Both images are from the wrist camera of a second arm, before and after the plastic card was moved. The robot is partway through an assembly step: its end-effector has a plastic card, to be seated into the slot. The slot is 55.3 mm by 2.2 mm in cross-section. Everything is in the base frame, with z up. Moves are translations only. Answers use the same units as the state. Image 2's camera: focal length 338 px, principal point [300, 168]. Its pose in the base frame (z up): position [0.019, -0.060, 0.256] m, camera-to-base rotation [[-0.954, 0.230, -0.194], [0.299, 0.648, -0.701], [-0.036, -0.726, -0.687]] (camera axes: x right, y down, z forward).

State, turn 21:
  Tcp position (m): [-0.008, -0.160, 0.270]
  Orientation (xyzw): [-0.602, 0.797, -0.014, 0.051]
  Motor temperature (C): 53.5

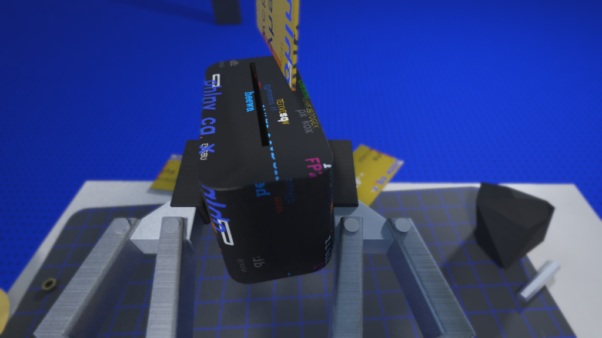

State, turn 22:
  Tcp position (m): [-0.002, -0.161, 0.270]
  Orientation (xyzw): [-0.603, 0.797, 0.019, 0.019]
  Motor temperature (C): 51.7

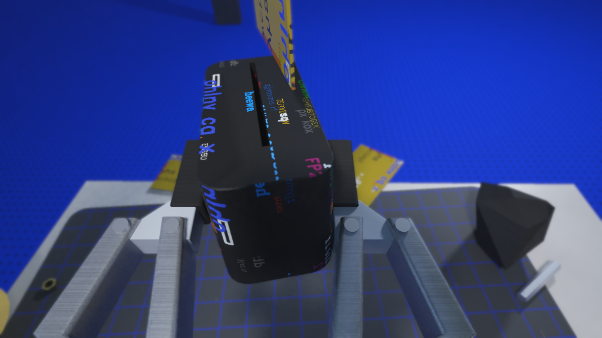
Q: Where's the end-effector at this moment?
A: [-0.002, -0.161, 0.270]
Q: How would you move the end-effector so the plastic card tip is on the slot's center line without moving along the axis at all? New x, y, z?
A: [0.005, -0.155, 0.270]
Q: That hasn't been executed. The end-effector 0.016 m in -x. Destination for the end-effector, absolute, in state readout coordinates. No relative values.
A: [-0.018, -0.161, 0.270]
